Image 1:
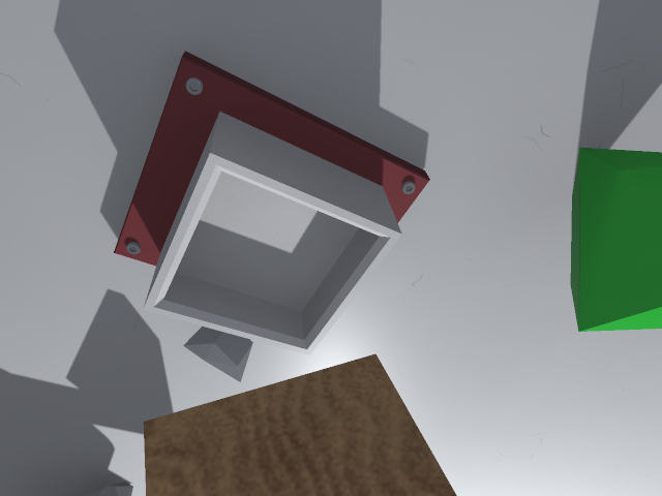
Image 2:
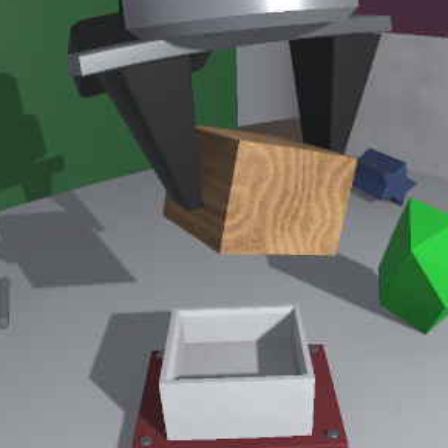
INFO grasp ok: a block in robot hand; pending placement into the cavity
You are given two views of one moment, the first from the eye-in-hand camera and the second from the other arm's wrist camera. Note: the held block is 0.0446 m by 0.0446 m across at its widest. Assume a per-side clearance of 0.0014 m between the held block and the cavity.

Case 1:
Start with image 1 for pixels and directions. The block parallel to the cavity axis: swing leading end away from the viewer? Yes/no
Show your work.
If it were straight, the block would be seen about 61° from end-on
It's seen about 60° from end-on
Its back end leans 61 - 60 = 1° toward the viewer, so its leading end points away from the viewer
Final answer: No
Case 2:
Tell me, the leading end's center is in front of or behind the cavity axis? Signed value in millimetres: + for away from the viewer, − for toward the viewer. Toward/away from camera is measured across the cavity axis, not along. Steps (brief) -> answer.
Image 1: leading end at (275, 448), cavity at (269, 272)
Image 2: leading end at (246, 234), cavity at (236, 339)
Let g be the gap along the axis, d the offset away from image 1's camera, and s the offset to the right in image 1
s ≈ 1.2 mm
In image 1 it looks 38.3 mm out along the axis: 0.64 g + 0.77 d - 0.01 s = 38.3
In image 2 it looks 36.2 mm out along the axis: 0.85 g - 0.48 d + 0.22 s = 36.2
Solving: g = 47.9 mm, d = 9.9 mm
Final answer: 9.9
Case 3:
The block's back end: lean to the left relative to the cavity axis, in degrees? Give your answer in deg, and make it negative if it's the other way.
-14
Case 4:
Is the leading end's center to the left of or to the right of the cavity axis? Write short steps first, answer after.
Leading end at (275, 448), cavity at (269, 272)
Gap along the axis ≈ 48.0 mm
Pushed straight in, it lands at (273, 297)
Its miss has a component of 4.1 px to the right
Scale that way ≈ 3.4 px/mm
Offset = 4.1 / 3.4 = 1.2 mm
Final answer: Right
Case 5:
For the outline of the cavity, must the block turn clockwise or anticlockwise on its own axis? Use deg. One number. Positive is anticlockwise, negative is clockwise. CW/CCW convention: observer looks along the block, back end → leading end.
-29
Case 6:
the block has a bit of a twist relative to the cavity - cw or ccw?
ccw
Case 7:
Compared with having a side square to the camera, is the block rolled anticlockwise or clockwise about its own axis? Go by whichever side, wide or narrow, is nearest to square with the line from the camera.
Clockwise
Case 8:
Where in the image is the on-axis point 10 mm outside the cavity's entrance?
(269, 296)
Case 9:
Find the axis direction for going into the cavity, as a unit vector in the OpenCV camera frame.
[-0.11, -0.60, 0.79]
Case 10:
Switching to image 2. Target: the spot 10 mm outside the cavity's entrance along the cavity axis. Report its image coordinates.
(235, 318)
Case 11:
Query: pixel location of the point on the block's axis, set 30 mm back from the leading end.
(262, 149)
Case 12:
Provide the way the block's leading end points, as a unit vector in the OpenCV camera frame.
[-0.19, 0.90, 0.40]
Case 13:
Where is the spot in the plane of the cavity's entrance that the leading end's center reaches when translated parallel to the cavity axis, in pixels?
(249, 350)
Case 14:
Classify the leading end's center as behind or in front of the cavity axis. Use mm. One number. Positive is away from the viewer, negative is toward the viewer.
-8.3
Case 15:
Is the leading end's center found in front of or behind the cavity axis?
In front
